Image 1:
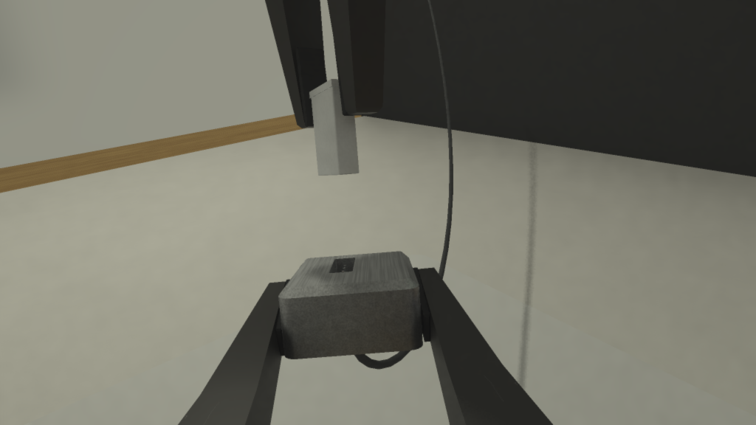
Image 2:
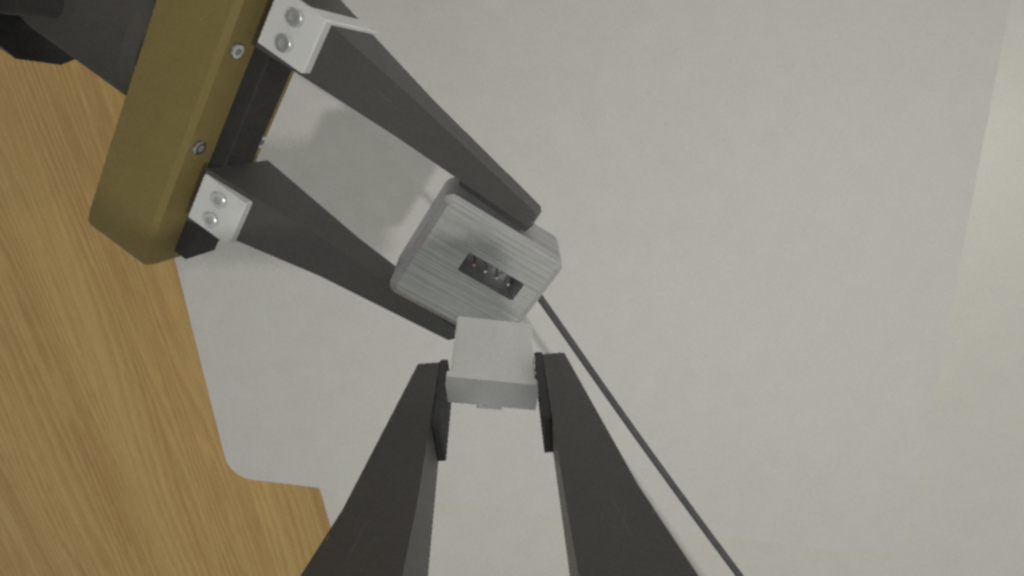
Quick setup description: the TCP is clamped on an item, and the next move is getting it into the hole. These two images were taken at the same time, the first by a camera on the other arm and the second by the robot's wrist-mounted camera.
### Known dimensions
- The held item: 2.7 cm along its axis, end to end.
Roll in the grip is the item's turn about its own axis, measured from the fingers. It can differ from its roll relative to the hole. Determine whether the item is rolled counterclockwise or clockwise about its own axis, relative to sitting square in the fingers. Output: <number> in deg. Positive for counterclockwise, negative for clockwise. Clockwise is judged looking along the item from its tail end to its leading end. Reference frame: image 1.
-11.4

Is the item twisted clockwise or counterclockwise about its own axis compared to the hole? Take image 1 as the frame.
counterclockwise

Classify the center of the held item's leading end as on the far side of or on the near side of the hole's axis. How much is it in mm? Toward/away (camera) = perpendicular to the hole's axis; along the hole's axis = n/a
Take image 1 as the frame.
1.6 mm to the far side
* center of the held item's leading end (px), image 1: (337, 174)
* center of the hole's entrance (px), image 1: (343, 264)
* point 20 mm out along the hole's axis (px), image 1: (337, 202)
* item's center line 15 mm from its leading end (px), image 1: (333, 126)
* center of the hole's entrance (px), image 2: (491, 277)
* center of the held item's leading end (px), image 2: (493, 330)
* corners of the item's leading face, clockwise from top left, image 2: (457, 315), (531, 323), (527, 344), (455, 336)
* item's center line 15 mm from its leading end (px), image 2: (492, 362)
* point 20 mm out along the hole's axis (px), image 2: (489, 309)
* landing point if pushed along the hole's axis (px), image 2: (494, 281)
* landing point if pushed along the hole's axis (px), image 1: (345, 263)
